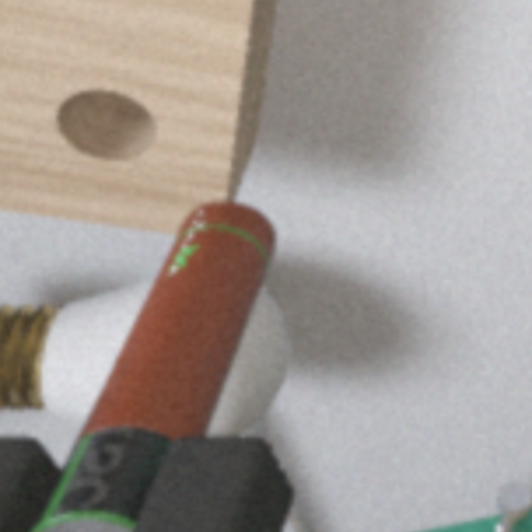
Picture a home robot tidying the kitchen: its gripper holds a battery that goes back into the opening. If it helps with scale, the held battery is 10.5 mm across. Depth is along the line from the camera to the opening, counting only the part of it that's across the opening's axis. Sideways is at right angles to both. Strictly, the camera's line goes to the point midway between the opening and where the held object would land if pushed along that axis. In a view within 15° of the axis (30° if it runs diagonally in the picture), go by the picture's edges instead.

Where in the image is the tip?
(230, 234)

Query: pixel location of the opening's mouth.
(107, 126)

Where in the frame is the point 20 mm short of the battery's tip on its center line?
(178, 356)

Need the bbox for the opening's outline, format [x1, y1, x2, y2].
[56, 89, 156, 161]

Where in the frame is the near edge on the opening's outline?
(120, 93)

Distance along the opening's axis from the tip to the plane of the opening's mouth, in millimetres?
24.1 mm

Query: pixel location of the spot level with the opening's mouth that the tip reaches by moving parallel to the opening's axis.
(274, 110)

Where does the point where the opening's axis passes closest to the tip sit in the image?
(38, 254)

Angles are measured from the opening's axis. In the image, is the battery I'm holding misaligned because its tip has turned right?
Yes

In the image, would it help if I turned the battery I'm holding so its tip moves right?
No

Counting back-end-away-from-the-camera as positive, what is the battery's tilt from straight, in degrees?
-4 degrees

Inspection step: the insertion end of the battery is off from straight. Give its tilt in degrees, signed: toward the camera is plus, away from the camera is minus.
-4°

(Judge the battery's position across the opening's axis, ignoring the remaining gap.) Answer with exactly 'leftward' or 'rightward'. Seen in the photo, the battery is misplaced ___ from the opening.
rightward

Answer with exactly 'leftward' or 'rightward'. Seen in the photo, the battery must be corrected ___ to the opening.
leftward

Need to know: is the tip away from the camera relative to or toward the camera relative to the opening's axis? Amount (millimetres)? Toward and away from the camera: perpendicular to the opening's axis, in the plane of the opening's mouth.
11.5 mm toward

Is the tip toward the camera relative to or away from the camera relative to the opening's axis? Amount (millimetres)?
11.5 mm toward
